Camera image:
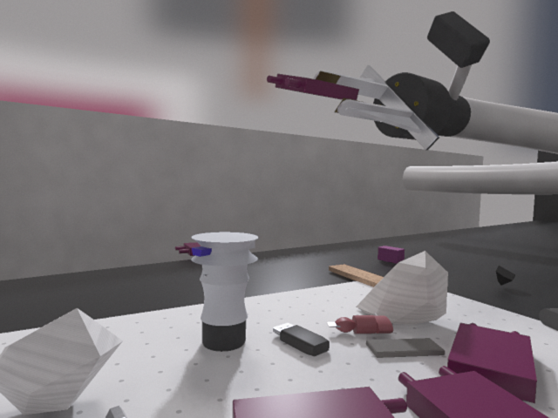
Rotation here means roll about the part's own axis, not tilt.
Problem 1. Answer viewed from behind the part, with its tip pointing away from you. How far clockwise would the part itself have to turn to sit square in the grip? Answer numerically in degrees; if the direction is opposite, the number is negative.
-29.3
